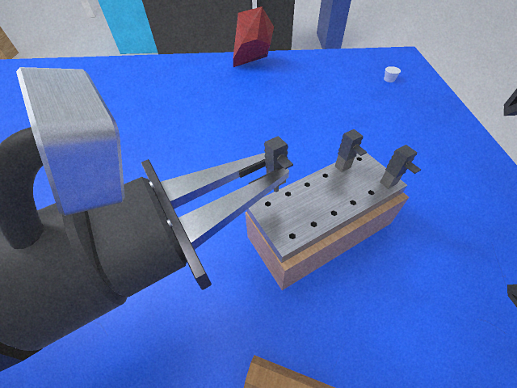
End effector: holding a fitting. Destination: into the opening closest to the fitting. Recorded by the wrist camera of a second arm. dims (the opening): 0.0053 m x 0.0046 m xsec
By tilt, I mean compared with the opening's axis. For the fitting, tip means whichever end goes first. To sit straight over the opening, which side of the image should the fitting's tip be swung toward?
Left
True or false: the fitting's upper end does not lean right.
true
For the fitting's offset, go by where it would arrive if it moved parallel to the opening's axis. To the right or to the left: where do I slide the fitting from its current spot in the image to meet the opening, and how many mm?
To the left, 6.3 mm
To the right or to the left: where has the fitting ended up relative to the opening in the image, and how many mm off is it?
To the right, 6.3 mm
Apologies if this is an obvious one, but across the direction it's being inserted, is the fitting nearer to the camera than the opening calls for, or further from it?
further
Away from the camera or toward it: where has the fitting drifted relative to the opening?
Away from it
